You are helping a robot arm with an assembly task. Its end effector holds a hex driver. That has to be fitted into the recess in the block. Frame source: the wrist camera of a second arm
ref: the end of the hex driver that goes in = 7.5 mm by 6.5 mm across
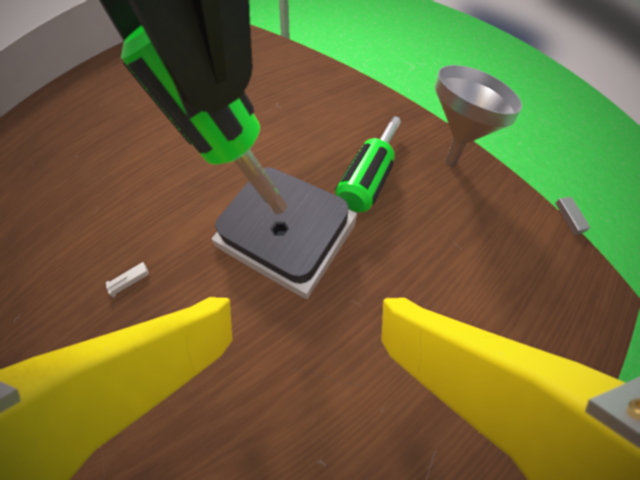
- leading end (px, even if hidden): (280, 208)
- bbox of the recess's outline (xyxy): [272, 222, 286, 234]
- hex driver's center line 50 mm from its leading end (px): (222, 128)
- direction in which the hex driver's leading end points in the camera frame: [0.30, 0.46, 0.84]
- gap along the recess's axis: 20.7 mm
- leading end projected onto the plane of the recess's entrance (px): (285, 231)
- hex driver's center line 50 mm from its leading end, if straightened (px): (260, 123)
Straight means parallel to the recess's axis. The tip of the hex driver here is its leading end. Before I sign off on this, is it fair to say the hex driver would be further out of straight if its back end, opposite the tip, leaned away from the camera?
Yes
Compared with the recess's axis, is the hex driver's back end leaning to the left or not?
yes
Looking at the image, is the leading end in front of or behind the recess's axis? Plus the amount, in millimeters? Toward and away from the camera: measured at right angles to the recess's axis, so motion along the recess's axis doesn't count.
in front, 2.5 mm
